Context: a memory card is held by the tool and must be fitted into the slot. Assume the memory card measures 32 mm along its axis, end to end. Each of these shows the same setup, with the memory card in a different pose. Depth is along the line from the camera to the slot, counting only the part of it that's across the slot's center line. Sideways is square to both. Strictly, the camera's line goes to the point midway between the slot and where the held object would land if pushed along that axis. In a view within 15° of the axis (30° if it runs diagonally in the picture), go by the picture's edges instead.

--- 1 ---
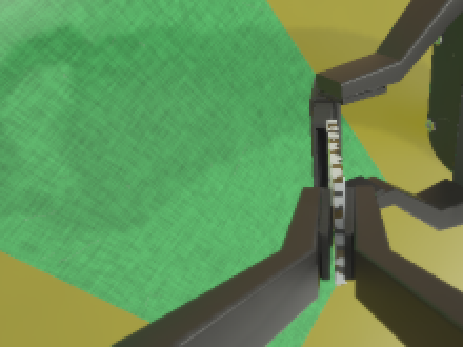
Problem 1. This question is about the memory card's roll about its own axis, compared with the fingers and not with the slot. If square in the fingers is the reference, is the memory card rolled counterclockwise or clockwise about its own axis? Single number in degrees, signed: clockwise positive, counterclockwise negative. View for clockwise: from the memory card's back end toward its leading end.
0
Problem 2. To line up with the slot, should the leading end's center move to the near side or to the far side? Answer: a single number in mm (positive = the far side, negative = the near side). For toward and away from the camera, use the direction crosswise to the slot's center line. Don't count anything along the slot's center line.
3.1
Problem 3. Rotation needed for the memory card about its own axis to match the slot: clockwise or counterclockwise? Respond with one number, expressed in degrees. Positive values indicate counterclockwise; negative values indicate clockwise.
0
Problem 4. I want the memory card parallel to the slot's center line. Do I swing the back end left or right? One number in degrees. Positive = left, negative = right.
4
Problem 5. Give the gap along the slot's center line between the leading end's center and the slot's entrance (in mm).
1.8 mm

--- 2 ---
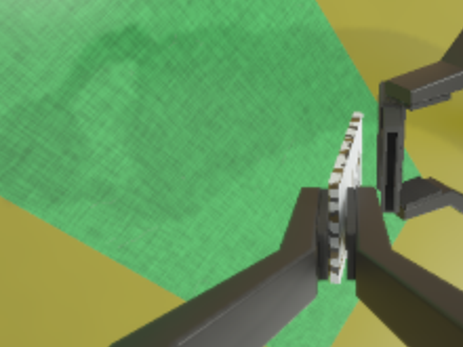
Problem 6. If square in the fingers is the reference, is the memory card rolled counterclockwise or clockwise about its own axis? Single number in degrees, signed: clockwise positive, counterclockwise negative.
1
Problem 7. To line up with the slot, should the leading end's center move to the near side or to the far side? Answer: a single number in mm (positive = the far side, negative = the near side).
9.6
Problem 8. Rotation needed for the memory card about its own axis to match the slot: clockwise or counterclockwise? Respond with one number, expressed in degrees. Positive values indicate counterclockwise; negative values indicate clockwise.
1
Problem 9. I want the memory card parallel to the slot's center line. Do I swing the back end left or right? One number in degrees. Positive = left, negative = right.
-5
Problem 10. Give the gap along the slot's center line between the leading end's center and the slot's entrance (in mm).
9.7 mm

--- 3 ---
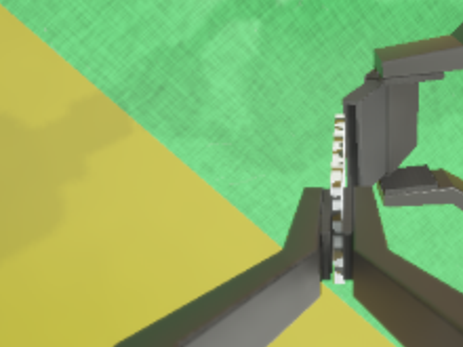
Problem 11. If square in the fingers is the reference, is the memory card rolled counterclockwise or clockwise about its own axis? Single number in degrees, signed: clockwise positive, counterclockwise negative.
0
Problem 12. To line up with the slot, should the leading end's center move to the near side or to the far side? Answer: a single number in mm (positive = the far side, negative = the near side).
-1.9
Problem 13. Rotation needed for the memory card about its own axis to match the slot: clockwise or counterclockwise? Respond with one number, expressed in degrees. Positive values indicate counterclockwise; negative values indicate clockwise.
2
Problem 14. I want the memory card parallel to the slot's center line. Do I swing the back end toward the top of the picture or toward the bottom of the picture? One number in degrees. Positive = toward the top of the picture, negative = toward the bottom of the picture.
19
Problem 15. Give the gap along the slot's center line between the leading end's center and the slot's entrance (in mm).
3.5 mm

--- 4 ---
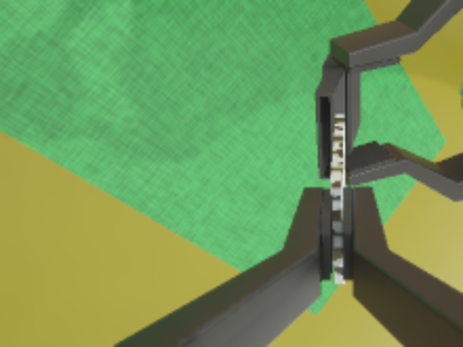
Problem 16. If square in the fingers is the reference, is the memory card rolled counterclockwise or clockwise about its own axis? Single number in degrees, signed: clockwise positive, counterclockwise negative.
0
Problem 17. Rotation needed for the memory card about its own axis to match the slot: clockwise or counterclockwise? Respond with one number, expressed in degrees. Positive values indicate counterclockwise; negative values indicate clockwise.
-1
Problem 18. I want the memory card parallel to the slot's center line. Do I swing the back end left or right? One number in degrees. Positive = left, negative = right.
7
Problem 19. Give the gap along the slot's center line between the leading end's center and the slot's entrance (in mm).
7.6 mm
